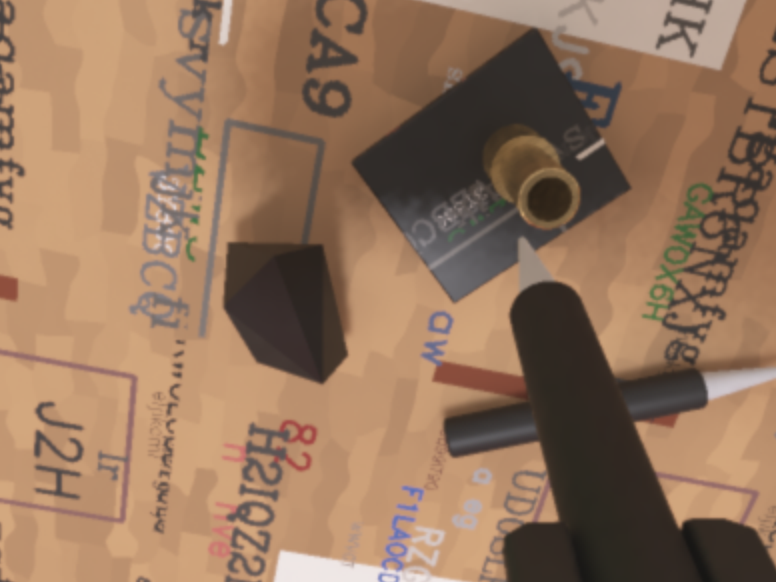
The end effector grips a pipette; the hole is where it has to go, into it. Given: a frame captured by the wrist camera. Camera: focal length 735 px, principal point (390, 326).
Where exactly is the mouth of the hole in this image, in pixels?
(549, 199)

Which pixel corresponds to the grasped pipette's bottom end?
(522, 241)

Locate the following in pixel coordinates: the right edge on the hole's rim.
(572, 199)

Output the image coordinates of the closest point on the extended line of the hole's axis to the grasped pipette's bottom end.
(550, 200)

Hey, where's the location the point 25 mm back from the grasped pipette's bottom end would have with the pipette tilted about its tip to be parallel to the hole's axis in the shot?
(544, 281)

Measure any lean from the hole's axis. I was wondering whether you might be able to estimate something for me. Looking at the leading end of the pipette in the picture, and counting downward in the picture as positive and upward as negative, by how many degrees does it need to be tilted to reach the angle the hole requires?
+8°

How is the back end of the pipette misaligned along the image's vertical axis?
Tilted down

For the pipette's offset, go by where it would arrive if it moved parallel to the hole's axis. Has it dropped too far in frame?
Yes

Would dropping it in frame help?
No
